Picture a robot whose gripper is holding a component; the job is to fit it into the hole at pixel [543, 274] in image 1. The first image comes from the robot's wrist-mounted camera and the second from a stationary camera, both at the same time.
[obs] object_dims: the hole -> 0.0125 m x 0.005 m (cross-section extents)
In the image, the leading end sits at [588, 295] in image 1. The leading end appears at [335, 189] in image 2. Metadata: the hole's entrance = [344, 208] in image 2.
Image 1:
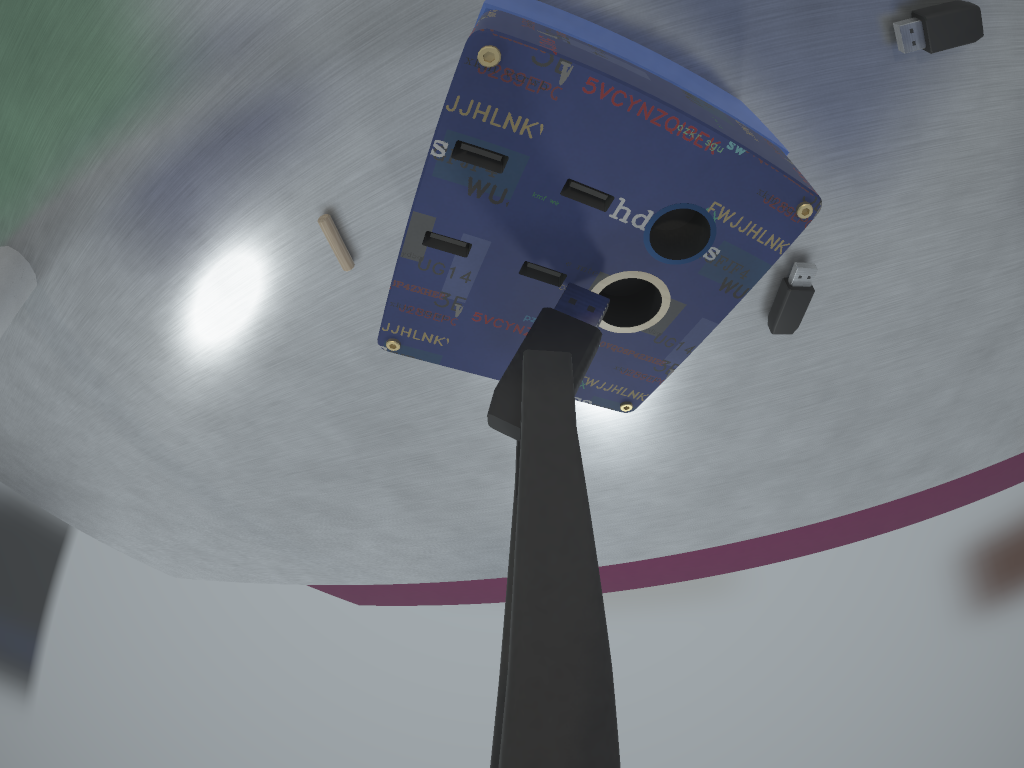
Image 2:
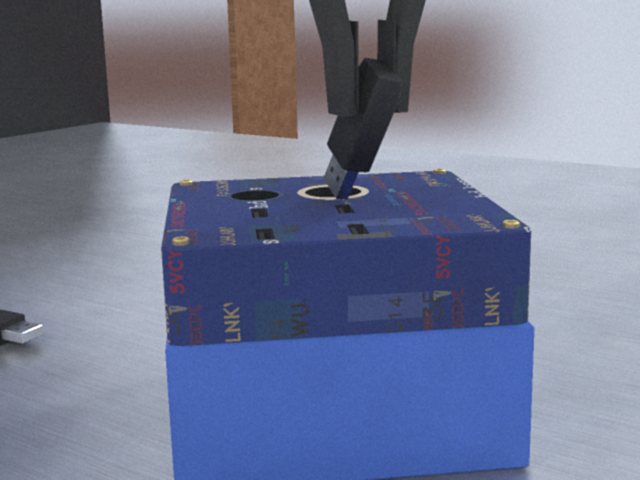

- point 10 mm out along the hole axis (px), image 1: [543, 299]
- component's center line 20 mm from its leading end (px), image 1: [558, 351]
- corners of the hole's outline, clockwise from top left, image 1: [524, 260], [567, 274], [560, 287], [518, 273]
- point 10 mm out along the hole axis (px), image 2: [343, 177]
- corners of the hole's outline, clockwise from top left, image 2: [334, 205], [349, 204], [355, 212], [339, 213]
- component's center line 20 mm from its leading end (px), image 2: [355, 137]
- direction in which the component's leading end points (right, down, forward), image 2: [-0.32, 0.79, 0.52]
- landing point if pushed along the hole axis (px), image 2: [335, 200]
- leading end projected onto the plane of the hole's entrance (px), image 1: [587, 285]
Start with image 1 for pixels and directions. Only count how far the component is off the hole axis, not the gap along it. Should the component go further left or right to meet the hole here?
left
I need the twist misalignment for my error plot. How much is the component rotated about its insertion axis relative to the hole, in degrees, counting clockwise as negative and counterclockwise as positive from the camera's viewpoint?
18°
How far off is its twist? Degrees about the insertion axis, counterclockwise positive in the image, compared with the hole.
+18
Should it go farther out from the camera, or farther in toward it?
Farther in toward the camera, 5 mm.
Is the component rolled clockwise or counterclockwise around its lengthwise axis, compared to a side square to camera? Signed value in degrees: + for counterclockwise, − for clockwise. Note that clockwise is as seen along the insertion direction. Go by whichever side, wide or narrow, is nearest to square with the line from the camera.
+10
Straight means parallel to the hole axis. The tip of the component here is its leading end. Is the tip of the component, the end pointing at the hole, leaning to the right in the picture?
Yes
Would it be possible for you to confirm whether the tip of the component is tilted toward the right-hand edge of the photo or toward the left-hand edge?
It is tilted toward the right-hand edge.
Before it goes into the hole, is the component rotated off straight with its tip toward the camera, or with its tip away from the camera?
It's rotated with its tip toward the camera.
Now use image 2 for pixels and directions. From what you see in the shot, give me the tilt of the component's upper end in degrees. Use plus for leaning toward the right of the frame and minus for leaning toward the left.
20°
